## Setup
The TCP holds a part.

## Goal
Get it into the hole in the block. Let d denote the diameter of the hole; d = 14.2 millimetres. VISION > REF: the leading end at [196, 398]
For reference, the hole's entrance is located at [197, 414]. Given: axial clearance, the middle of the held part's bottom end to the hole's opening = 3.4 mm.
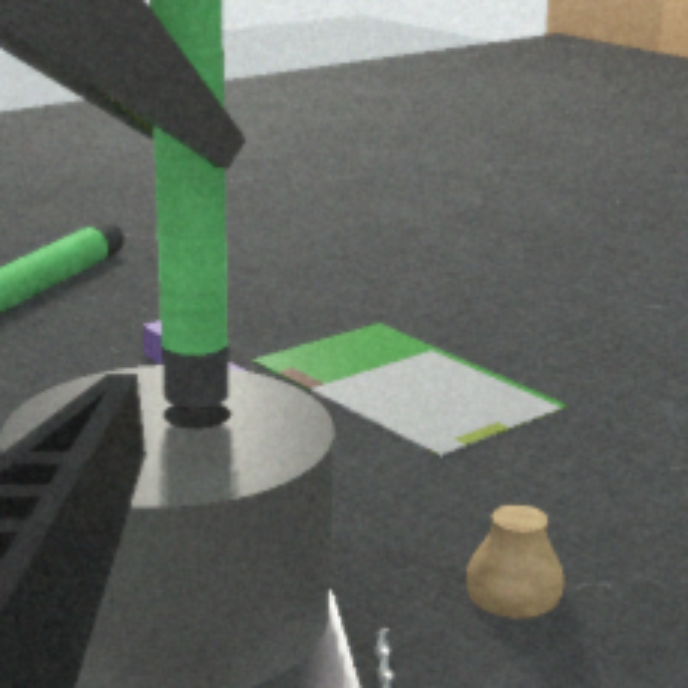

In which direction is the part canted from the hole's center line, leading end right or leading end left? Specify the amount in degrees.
right, 0.1 degrees
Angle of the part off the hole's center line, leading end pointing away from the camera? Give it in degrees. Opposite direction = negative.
-0.2
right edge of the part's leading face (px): [224, 398]
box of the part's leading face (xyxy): [168, 387, 224, 410]
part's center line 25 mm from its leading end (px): [193, 284]
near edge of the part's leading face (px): [196, 410]
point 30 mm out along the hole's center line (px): [193, 276]
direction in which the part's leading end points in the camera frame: [-0.05, 0.91, 0.42]
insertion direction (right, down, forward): [-0.05, 0.91, 0.42]
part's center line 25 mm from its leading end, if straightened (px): [193, 284]
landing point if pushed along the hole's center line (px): [196, 414]
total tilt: 0.2 degrees
